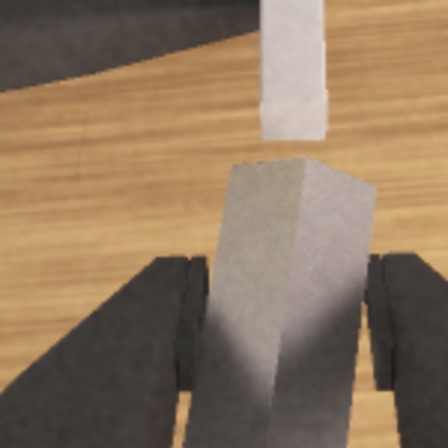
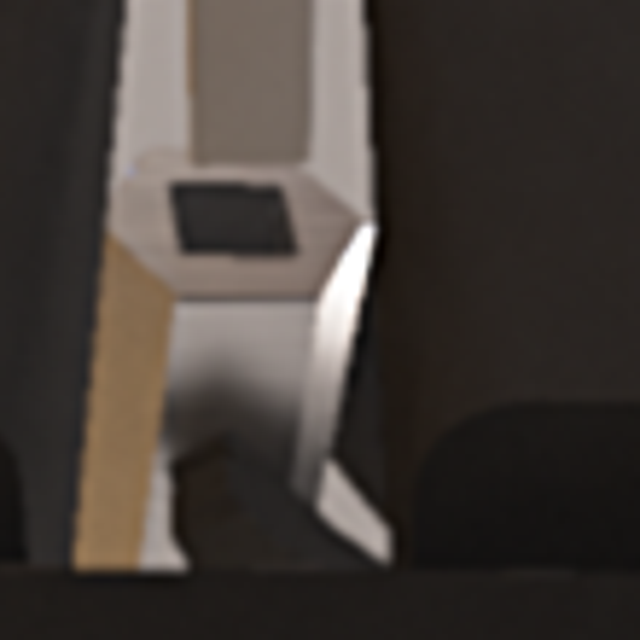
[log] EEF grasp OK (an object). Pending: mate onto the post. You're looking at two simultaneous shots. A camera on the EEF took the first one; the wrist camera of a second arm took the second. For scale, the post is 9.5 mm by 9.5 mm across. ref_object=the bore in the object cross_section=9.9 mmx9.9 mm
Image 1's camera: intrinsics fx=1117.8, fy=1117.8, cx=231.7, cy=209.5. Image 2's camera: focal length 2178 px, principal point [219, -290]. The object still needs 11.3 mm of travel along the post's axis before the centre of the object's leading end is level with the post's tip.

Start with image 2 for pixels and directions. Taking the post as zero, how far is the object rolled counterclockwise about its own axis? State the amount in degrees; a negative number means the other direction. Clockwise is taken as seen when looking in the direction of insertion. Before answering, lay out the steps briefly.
Across its leading end, its midline runs from [100, 217] to [361, 220]
Matched to the post, that would run from [99, 209] to [363, 227]
So it's rolled about 5° clockwise
Final answer: -5
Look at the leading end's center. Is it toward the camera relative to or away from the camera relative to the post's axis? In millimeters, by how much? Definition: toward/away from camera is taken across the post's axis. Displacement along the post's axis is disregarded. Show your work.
Image 2: leading end at [232, 218], post at [249, 122]
Image 1: leading end at [301, 191], post at [293, 121]
Let g be the gap along the axis, d the offset away from image 2's camera, and s the offset to the right in image 2
s ≈ -1.4 mm
In image 2 it looks 7.7 mm out along the axis: 0.73 g - 0.68 d = 7.7
In image 1 it looks 0.9 mm across the axis (right is positive): 1.0 d - 0.05 s = 0.9
Solving: g = 11.3 mm, d = 0.8 mm
Final answer: away, 0.8 mm
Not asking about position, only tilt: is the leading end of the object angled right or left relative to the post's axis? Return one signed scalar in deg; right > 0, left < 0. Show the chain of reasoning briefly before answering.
Leading end at [232, 218]
30 mm back along its center line: [191, 499]
If it were straight, that would be at [234, 460]
The difference has a component of 41.8 px left
At about 11.37 px/mm, that's 41.8 / 11.37 = 3.7 mm
Its rear end leans asin(3.7 / 30) = 7° that way, so its leading end points right
Final answer: 7
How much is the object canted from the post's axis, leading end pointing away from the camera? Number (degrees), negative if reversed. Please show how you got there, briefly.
Leading end at [232, 218]
30 mm back along its center line: [191, 499]
If it were straight, that would be at [234, 460]
The difference has a component of 42.6 px toward the camera
At about 9.5 px/mm, that's 42.6 / 9.5 = 4.5 mm
Its rear end leans asin(4.5 / 30) = 9° that way, so its leading end points away from the camera
Final answer: 9
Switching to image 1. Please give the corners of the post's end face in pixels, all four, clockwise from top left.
[259, 102], [326, 100], [326, 139], [262, 140]
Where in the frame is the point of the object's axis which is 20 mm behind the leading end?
[281, 326]
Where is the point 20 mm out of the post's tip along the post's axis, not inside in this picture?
[295, 240]
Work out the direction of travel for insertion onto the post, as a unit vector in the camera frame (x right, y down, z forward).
[0.02, -0.85, 0.53]
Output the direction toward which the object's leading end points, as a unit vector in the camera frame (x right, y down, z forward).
[0.15, -0.90, 0.40]
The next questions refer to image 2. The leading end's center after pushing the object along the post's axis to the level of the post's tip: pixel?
[231, 115]
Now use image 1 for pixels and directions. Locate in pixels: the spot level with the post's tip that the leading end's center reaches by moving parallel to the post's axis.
[299, 126]
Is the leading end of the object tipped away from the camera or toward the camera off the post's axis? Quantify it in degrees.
toward, 8 degrees
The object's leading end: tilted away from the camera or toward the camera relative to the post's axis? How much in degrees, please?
toward, 8 degrees
